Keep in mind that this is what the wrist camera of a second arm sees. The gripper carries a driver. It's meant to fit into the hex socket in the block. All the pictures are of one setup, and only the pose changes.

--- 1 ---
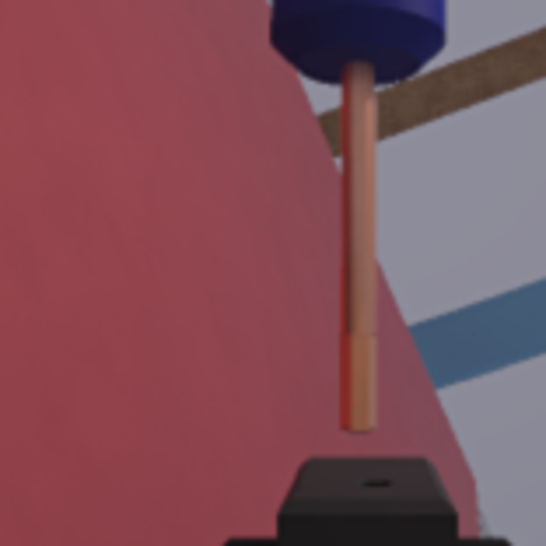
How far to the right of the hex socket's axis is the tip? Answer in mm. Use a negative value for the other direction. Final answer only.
-1.8
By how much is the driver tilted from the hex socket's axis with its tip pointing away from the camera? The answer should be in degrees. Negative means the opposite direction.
-3.1
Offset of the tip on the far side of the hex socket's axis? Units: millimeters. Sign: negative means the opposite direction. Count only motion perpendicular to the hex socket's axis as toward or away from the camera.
-4.0
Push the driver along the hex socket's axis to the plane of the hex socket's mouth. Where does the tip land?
[358, 490]
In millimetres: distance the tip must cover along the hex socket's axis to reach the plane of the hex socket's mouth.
6.4 mm

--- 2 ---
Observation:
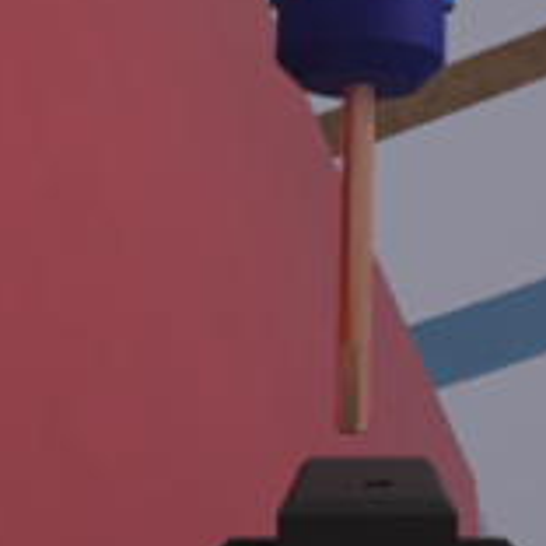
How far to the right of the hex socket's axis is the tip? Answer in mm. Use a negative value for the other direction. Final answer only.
-2.6
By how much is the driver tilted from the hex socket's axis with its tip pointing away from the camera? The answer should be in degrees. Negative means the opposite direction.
2.0
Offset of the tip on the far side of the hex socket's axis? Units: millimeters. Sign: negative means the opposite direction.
3.9
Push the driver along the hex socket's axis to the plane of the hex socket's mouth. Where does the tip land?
[351, 476]
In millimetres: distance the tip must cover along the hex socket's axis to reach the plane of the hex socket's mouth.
5.2 mm

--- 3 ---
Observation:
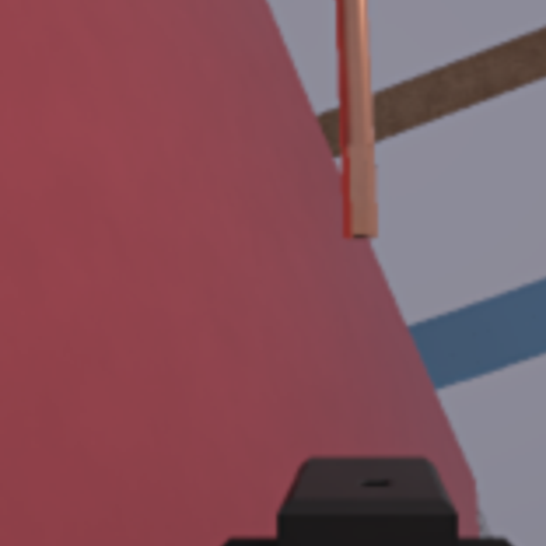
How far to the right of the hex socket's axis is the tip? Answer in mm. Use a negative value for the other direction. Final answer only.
-1.5
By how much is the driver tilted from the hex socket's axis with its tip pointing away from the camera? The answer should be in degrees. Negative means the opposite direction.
-0.3
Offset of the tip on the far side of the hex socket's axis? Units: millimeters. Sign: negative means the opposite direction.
-0.9
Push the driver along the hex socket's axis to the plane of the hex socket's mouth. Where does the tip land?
[361, 484]
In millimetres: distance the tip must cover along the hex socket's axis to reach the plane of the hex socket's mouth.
26.7 mm

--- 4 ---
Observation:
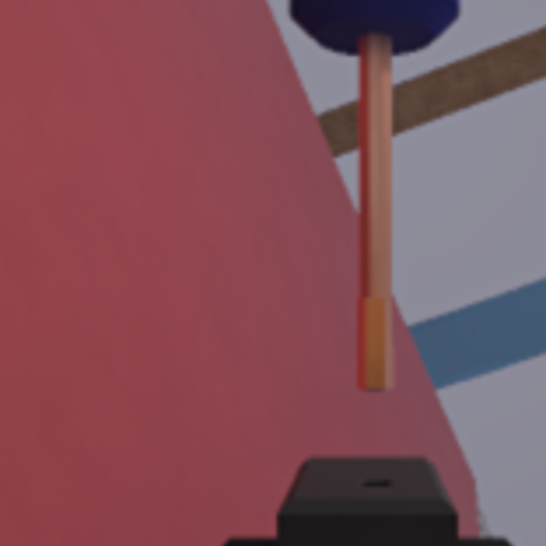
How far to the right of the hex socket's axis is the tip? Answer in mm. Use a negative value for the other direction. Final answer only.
0.0
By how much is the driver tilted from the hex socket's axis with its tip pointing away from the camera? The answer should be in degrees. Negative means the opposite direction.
0.0
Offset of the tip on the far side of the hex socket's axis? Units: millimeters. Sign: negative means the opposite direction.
0.0
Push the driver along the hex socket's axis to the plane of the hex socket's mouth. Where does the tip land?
[375, 483]
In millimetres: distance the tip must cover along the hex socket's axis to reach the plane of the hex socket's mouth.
10.4 mm

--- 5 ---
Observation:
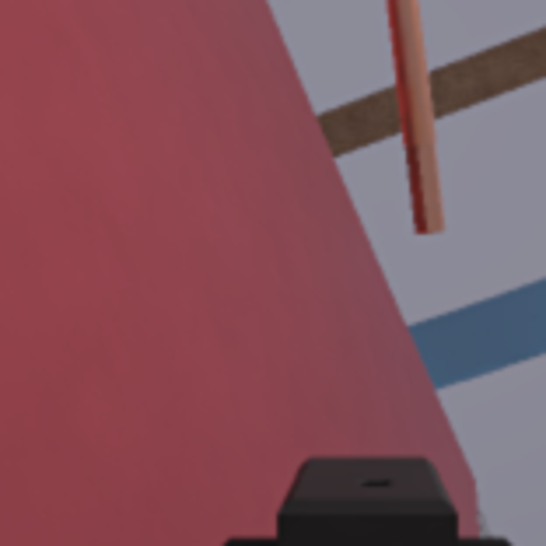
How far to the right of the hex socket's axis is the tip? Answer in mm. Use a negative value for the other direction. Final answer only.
6.2
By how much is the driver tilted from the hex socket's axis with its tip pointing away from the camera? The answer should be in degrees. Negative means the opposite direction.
9.9
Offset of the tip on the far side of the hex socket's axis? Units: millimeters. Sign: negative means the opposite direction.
3.7
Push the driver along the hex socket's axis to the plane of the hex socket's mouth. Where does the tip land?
[431, 476]
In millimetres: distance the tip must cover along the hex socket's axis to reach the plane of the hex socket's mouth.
27.8 mm

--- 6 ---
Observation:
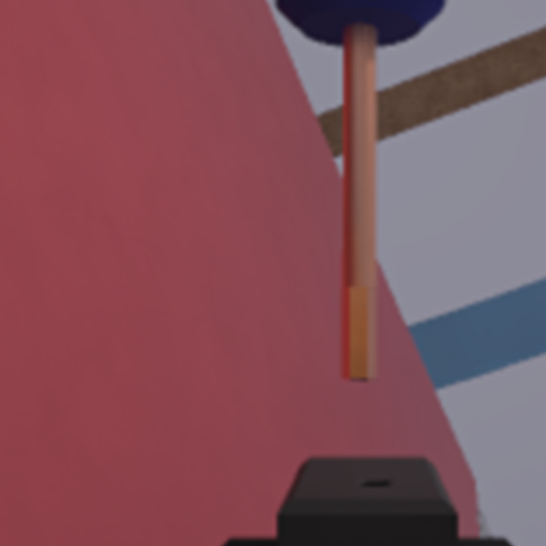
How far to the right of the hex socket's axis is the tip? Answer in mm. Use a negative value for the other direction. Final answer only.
-1.7
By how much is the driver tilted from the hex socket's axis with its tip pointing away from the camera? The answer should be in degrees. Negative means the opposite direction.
0.0
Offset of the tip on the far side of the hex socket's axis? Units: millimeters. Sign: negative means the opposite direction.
-0.1
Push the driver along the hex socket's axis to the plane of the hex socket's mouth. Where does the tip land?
[359, 483]
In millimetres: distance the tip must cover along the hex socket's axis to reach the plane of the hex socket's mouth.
11.5 mm
